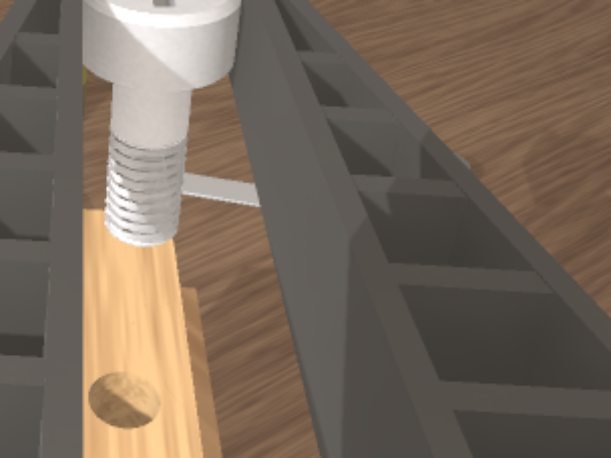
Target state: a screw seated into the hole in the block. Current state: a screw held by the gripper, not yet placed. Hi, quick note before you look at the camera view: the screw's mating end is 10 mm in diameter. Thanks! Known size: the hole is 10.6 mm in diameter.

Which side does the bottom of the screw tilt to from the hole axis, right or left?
right

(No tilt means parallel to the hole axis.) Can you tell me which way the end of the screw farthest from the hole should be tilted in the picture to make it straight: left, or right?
Right

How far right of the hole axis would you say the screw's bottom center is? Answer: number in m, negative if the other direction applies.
-0.0006

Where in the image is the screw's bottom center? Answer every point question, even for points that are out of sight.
(141, 224)

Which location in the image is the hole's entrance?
(124, 399)

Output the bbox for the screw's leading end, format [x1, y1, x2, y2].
[105, 202, 177, 248]

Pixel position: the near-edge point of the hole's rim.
(120, 428)

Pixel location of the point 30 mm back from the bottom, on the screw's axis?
(157, 22)

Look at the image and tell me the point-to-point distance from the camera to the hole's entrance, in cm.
15.8 cm

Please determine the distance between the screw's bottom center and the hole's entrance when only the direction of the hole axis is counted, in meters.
0.0316 m

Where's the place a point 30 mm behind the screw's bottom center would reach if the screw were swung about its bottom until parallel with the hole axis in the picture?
(166, 22)

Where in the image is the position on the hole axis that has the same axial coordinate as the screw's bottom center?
(146, 225)

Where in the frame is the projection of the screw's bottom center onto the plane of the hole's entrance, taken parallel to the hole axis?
(119, 398)
